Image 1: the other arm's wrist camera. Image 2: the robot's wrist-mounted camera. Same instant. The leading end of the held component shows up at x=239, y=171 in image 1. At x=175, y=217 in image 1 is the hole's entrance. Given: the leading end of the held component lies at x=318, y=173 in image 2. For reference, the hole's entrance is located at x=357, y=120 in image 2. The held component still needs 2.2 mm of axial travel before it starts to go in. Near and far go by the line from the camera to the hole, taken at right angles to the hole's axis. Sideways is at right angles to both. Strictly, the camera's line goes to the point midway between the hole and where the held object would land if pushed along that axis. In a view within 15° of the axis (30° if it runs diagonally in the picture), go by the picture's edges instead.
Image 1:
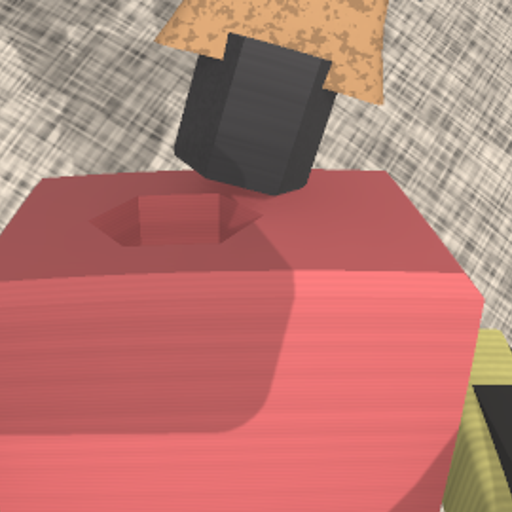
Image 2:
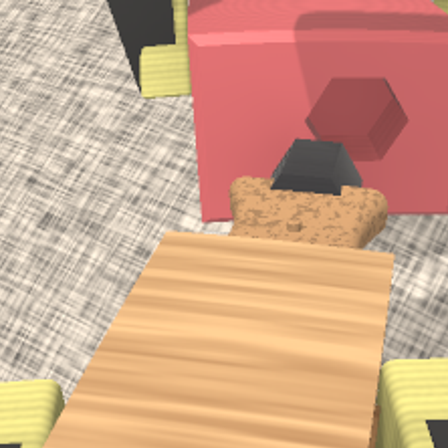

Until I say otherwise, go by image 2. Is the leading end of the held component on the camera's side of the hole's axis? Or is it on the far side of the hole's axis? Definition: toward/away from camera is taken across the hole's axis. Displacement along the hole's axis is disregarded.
far side

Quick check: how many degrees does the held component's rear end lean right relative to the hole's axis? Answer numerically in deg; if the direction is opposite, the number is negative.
-15

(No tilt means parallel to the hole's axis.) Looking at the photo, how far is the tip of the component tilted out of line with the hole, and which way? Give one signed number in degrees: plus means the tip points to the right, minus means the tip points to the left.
15°
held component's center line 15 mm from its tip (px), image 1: x=277, y=46
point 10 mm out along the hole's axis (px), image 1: x=171, y=122
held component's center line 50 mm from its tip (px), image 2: x=260, y=347
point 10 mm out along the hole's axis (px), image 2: x=368, y=142
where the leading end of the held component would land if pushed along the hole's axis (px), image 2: x=316, y=168
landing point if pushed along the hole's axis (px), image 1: x=239, y=189

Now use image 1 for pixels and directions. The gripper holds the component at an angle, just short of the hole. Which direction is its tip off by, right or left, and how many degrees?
Left, 16 degrees

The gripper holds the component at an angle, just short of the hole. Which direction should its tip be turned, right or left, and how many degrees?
Right, 16 degrees
